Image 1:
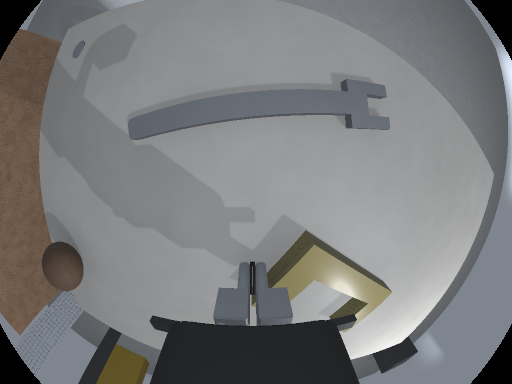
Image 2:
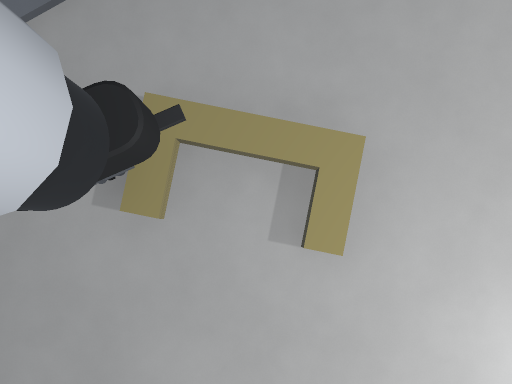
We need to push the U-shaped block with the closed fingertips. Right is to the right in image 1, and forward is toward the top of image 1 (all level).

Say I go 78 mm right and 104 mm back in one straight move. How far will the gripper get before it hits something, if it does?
About 6 mm
